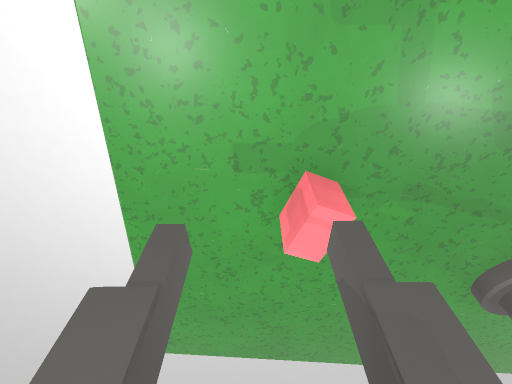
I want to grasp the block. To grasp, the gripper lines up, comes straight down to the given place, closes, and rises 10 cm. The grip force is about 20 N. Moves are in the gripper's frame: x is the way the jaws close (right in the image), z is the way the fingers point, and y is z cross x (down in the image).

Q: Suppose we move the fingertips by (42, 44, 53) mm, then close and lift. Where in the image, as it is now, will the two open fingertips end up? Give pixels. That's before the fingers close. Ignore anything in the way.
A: (269, 225) and (356, 224)

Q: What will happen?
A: It's held firmly, and lifts cleanly.

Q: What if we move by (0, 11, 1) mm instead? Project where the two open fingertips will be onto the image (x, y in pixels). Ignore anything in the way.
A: (193, 251) and (325, 249)

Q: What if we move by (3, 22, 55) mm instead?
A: (215, 202) and (308, 200)
